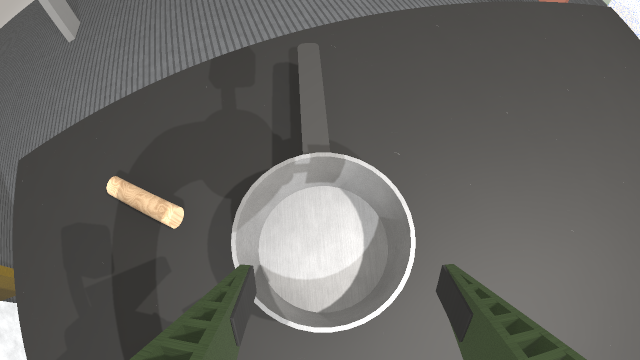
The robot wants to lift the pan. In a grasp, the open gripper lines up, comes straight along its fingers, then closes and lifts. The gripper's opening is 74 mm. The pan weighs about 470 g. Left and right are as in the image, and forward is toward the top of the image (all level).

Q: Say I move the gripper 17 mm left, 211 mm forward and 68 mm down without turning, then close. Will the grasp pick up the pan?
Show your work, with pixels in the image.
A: Open fingertips: (275, 40) and (354, 40)
Their height above the table: 70 mm
Way in: clear.
Between the pads: nothing. They close 29 mm short of it.
Answer: No

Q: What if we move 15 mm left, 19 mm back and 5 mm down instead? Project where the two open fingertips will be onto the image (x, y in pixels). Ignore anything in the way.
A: (221, 322) and (401, 327)

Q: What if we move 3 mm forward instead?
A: (254, 271) and (437, 270)
